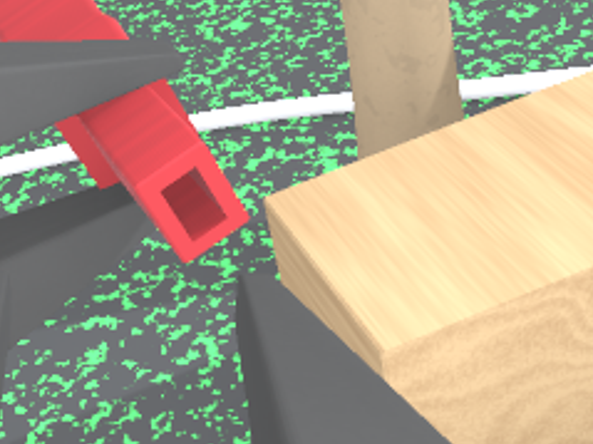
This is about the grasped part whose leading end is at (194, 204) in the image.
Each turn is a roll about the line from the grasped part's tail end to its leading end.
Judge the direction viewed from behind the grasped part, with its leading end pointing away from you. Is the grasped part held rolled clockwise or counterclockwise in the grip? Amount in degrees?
14 degrees clockwise
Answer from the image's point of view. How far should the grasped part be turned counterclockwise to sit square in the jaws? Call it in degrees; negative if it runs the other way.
-14
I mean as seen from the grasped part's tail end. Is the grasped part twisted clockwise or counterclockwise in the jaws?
clockwise
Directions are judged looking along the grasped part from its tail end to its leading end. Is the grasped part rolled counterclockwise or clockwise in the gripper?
clockwise
